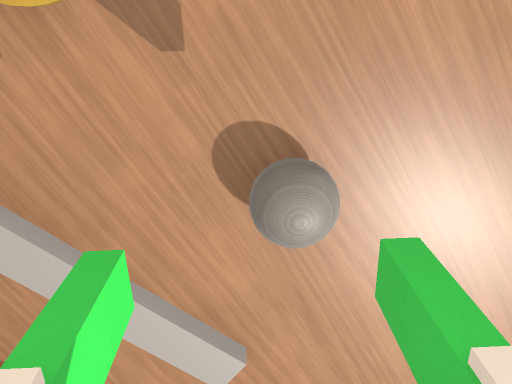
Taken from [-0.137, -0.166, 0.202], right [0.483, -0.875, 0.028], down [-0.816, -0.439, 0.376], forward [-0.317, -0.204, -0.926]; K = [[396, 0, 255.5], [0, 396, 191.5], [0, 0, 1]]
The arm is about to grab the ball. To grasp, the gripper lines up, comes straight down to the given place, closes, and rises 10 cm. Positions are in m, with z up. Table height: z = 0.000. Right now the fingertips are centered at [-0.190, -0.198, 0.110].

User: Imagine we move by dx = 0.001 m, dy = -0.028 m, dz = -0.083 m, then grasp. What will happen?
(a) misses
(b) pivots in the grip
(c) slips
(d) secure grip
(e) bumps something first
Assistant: d

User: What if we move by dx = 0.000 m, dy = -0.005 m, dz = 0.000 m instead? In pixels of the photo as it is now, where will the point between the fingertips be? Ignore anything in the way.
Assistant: [268, 279]

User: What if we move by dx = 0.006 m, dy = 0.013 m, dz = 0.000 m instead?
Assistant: [220, 235]

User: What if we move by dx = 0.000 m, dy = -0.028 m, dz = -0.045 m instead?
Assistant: [314, 237]

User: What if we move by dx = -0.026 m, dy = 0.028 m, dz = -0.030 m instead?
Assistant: [145, 247]

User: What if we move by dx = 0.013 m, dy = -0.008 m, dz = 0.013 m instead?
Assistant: [310, 278]

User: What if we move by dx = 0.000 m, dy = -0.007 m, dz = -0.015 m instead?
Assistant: [271, 254]
